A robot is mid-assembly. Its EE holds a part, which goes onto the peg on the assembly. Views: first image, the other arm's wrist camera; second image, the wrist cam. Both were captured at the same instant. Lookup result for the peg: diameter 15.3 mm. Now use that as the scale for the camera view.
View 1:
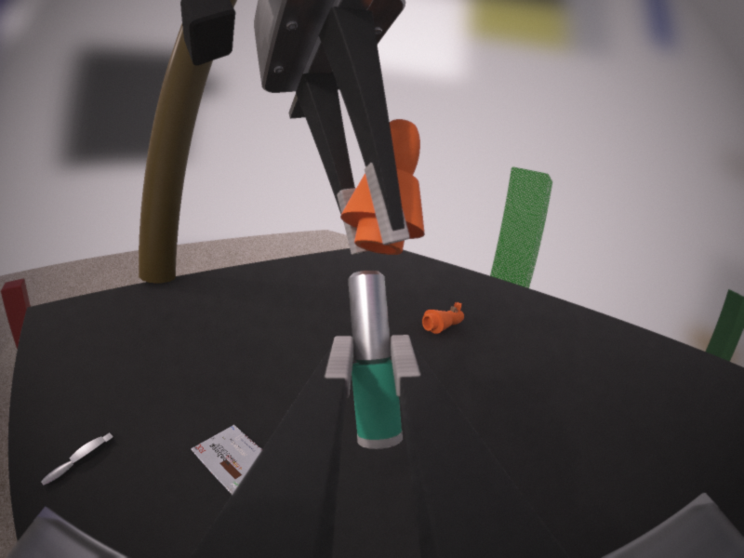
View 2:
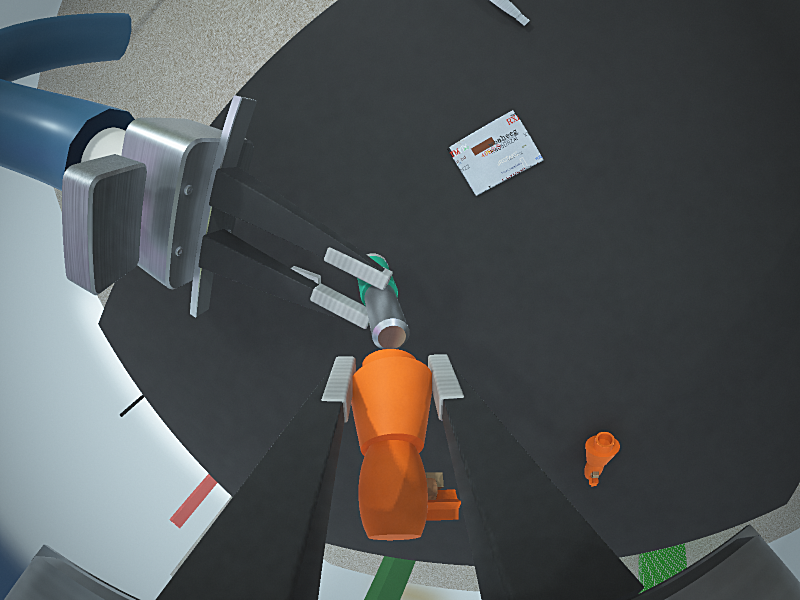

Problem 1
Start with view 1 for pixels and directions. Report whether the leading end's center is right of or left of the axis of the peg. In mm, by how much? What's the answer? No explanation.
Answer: 6.2 mm right

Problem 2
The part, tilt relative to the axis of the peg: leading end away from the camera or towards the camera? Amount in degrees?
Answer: 1.8° away

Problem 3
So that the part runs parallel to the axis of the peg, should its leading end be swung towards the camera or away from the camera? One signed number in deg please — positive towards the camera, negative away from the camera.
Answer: 1.8
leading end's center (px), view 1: (378, 248)
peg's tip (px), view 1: (365, 273)
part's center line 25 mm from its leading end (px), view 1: (388, 195)
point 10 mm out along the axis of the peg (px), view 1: (363, 250)
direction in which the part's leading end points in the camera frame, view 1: [-0.20, 0.97, -0.13]
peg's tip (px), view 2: (391, 337)
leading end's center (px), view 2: (390, 365)
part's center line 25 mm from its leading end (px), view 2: (391, 425)
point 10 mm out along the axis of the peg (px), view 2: (396, 352)
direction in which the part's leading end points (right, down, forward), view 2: [-0.04, -0.67, 0.74]
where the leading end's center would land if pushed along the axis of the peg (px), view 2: (385, 349)
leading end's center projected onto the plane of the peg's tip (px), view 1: (380, 272)
